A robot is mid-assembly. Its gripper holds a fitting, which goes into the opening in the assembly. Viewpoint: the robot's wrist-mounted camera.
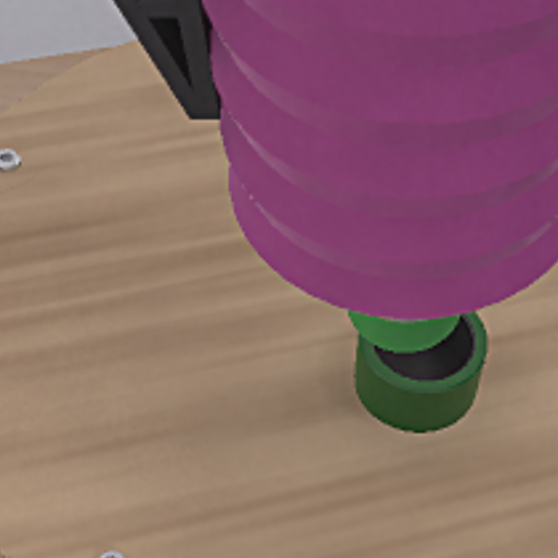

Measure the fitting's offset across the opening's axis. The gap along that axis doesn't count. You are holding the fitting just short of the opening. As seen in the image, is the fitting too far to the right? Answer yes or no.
No
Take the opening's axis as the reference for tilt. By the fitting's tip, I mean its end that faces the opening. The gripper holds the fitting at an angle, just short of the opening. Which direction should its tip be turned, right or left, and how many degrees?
Left, 4.0 degrees
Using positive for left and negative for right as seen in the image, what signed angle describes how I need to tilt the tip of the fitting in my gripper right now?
4.0°
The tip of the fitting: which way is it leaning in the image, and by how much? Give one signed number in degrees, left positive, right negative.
-4.0°
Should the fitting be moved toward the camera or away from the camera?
away from the camera
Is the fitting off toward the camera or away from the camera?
toward the camera
